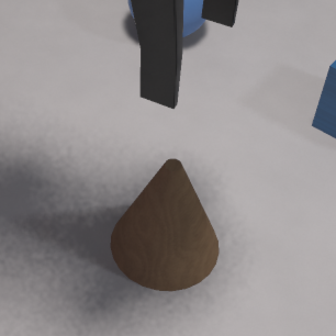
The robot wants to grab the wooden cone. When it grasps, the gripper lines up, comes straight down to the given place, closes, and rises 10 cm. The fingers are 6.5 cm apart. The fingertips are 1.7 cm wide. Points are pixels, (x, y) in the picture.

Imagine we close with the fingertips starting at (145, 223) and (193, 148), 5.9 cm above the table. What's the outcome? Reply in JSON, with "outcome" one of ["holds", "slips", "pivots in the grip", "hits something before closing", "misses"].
{"outcome": "holds"}
